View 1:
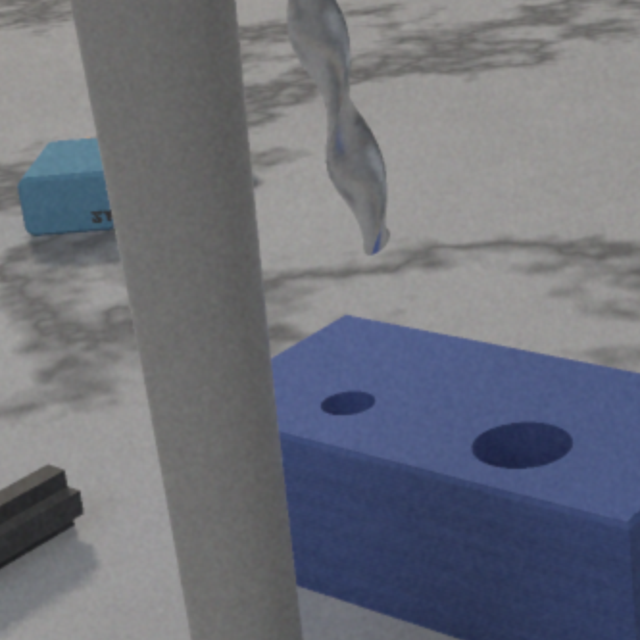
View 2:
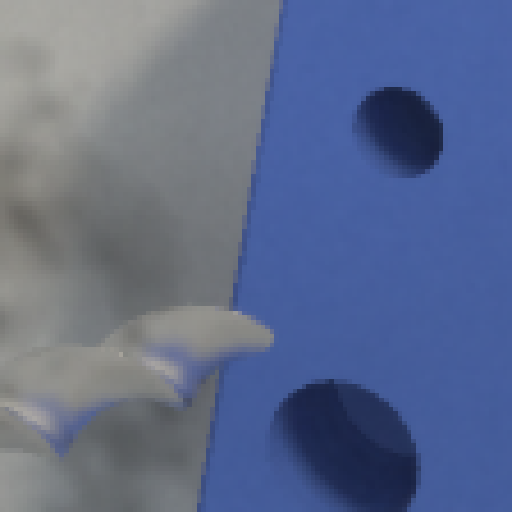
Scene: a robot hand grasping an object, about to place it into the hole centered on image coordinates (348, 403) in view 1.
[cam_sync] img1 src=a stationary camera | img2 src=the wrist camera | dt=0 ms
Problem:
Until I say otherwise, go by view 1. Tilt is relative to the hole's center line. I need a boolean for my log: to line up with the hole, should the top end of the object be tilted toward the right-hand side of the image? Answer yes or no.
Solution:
yes
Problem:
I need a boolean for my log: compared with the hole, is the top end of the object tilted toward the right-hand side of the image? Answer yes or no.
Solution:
no
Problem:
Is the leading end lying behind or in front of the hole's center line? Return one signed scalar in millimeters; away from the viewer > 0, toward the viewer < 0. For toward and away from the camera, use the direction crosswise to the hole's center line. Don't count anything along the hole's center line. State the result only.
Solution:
-10.9
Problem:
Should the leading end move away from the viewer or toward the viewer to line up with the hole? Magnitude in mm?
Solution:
Away, 10.9 mm
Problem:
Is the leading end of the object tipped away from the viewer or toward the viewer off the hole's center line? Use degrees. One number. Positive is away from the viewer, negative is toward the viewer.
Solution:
+6
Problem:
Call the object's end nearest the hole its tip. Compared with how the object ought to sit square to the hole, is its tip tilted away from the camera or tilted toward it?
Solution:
Away from the camera
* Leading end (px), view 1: (376, 241)
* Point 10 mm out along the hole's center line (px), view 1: (340, 338)
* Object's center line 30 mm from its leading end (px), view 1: (317, 30)
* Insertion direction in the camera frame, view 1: [0.11, 0.94, 0.32]
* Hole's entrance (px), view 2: (398, 132)
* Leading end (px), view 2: (231, 337)
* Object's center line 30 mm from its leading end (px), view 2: (34, 408)
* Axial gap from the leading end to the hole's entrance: 27.6 mm
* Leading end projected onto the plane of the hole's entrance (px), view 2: (328, 251)
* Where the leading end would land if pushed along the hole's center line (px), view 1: (397, 431)
